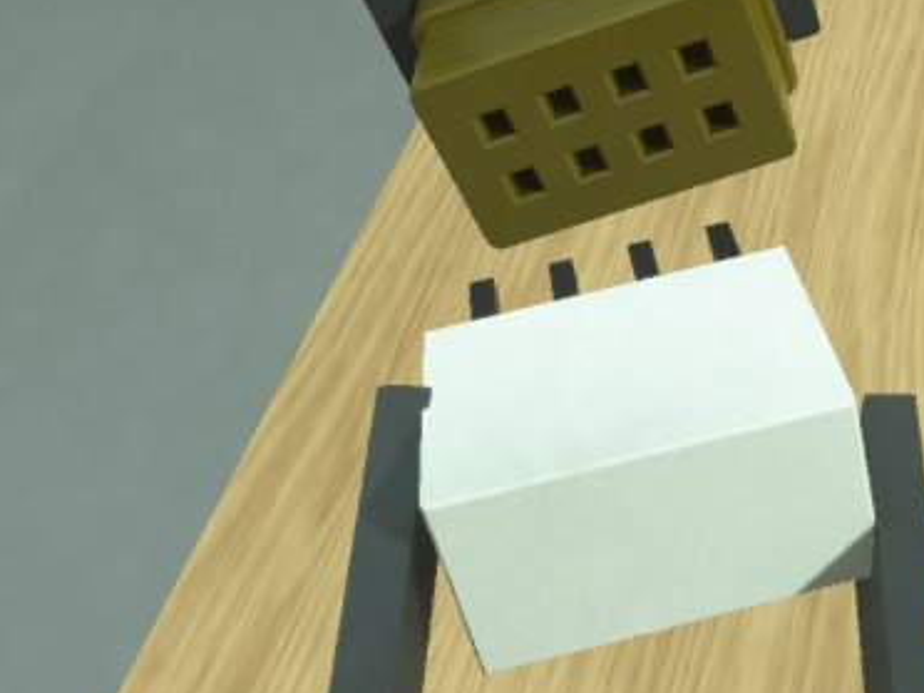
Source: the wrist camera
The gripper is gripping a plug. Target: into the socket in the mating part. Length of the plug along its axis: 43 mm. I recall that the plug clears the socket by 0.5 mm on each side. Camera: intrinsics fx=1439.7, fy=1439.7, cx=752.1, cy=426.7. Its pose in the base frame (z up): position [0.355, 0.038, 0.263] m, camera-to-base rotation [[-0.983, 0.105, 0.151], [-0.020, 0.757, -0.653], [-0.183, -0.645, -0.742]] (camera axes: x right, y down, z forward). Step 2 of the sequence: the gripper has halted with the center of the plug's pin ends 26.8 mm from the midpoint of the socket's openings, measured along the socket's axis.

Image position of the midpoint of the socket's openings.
(607, 124)

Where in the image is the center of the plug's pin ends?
(611, 297)

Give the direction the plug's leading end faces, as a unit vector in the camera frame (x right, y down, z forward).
[-0.18, -0.52, 0.84]

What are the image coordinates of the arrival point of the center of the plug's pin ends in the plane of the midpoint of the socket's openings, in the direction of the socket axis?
(612, 161)

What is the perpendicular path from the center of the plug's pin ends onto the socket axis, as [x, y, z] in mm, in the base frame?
[-0.6, -0.7, 4.7]

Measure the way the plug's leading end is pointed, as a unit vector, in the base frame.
[0.25, -0.94, -0.25]

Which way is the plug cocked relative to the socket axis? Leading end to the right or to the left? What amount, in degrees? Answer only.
Left, 6 degrees

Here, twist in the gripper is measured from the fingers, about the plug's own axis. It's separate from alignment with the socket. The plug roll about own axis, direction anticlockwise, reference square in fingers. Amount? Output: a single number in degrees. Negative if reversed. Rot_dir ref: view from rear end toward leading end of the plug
13

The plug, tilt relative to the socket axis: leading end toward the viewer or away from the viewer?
Away

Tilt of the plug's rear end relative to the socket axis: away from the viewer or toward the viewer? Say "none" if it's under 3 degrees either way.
Toward

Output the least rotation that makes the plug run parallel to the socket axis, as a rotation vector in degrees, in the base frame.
[-8, 0, -8]

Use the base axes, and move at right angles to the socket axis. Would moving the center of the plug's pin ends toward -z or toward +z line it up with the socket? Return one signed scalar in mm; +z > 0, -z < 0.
4.7

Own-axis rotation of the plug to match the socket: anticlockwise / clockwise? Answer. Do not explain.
Anticlockwise

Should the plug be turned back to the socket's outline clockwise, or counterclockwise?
counterclockwise

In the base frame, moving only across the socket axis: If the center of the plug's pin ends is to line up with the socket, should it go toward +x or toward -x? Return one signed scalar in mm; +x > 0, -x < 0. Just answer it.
-0.6

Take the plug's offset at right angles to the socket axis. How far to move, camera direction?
4.7 mm toward the camera.

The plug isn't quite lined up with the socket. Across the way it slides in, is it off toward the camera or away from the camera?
away

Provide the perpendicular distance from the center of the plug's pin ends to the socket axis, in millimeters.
4.8 mm
